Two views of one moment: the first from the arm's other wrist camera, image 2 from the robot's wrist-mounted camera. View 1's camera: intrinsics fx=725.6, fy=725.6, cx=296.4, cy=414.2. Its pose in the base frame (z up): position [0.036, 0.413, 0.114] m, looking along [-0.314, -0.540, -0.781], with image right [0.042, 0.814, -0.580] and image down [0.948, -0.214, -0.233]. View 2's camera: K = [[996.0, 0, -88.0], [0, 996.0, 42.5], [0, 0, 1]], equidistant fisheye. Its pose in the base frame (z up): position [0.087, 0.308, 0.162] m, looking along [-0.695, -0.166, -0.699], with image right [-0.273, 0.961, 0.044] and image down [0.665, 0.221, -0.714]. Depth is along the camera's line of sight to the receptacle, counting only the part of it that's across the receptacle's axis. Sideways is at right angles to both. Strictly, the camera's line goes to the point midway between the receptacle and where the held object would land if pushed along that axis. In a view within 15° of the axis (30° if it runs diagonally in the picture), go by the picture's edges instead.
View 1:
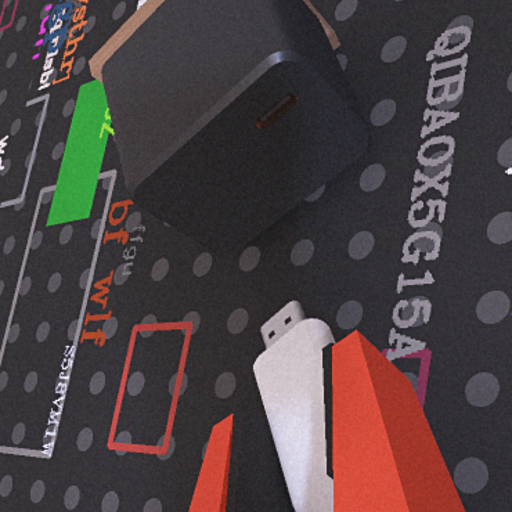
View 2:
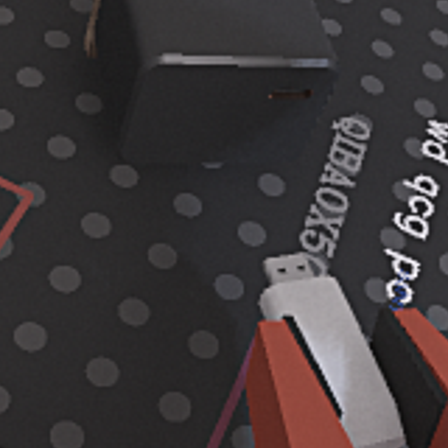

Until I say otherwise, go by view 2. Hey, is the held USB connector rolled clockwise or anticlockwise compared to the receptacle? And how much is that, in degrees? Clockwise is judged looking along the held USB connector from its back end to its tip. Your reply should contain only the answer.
2.5° anticlockwise

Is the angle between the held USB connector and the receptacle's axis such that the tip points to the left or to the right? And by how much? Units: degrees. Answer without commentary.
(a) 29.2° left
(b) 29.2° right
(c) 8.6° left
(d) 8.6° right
c

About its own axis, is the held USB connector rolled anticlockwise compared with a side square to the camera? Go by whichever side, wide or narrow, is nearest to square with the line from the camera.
no

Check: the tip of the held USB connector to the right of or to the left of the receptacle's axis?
left

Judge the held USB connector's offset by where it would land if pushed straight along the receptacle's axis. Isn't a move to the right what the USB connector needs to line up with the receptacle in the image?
Yes

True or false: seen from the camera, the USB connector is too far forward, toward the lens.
True

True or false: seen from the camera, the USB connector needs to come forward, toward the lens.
False

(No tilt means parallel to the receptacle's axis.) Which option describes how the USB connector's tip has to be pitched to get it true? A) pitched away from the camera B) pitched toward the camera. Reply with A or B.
B
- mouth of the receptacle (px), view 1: [276, 111]
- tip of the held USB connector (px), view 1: [280, 316]
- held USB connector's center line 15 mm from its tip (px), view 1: [303, 384]
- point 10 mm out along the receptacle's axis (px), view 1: [290, 149]
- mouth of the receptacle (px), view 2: [291, 94]
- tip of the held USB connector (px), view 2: [283, 259]
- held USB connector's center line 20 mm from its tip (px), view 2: [324, 351]
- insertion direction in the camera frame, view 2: [0.00, -0.70, 0.71]
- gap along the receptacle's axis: 38.9 mm
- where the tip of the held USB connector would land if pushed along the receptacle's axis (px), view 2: [236, 92]
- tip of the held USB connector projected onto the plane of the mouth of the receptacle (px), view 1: [227, 152]
